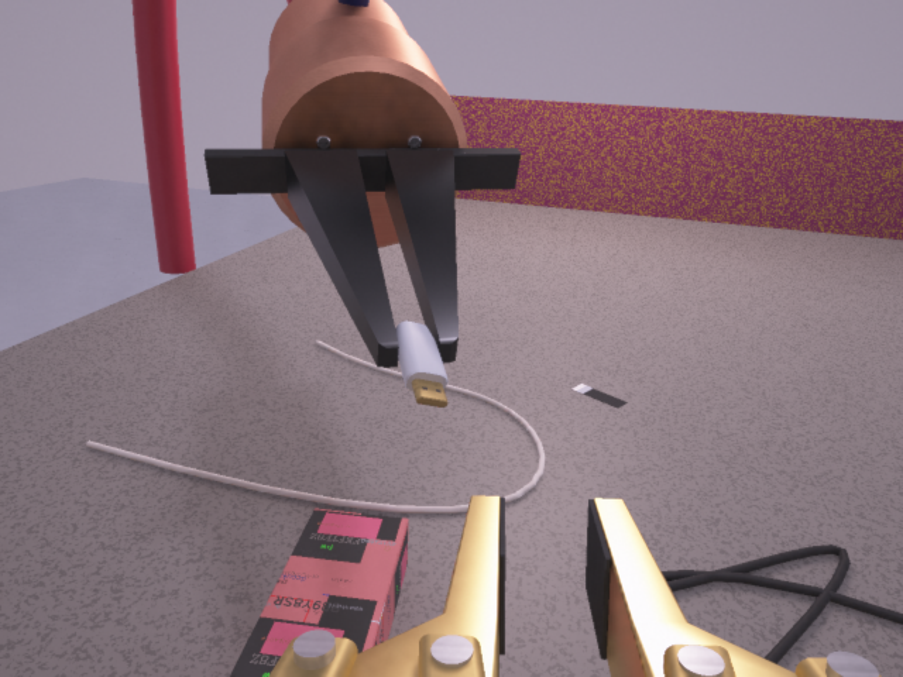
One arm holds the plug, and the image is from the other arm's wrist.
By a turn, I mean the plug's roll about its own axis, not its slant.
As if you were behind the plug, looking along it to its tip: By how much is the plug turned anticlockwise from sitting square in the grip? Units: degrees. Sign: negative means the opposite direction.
19
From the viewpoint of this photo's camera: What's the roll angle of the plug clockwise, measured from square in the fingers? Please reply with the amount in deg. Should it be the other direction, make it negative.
19
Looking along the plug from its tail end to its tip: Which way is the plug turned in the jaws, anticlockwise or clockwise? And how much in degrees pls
Anticlockwise, 19°
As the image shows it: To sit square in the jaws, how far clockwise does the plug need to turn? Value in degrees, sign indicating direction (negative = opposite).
-19
